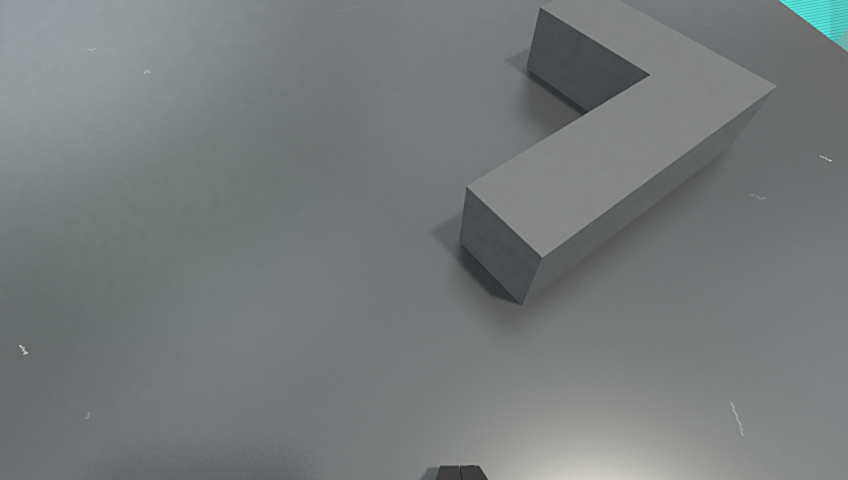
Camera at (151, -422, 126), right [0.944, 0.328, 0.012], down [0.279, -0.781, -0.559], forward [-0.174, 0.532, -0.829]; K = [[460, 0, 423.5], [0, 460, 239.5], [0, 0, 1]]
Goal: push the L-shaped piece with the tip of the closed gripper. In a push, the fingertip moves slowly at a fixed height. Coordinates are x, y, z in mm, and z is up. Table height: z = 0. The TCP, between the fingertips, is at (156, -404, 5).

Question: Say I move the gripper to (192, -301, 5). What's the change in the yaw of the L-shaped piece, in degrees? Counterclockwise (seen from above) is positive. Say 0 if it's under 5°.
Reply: 0

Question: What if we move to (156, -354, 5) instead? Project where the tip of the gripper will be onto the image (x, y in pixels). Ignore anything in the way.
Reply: (509, 292)

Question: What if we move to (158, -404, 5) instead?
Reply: (468, 476)
